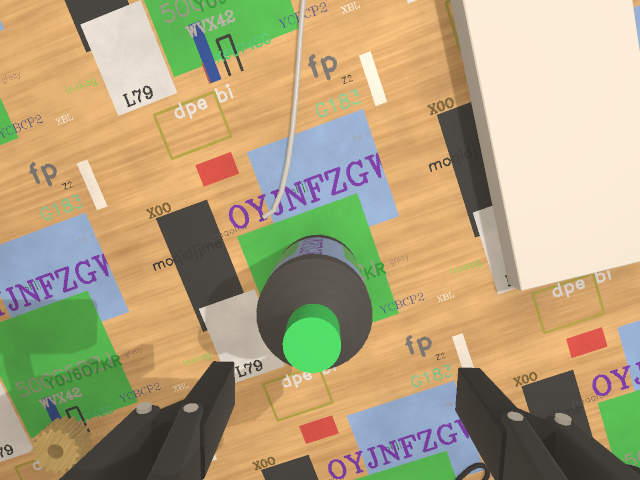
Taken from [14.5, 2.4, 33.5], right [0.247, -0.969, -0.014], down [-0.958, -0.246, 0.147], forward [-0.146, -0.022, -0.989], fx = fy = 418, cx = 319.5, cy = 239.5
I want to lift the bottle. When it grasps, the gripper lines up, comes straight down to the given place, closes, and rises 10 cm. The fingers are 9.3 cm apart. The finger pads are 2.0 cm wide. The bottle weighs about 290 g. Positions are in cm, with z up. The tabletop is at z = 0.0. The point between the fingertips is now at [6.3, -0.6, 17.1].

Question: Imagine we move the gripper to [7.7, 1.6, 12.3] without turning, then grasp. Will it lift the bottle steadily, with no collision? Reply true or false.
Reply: true

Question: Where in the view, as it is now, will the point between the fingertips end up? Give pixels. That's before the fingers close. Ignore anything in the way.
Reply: [308, 307]

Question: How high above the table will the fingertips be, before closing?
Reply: 12.3 cm
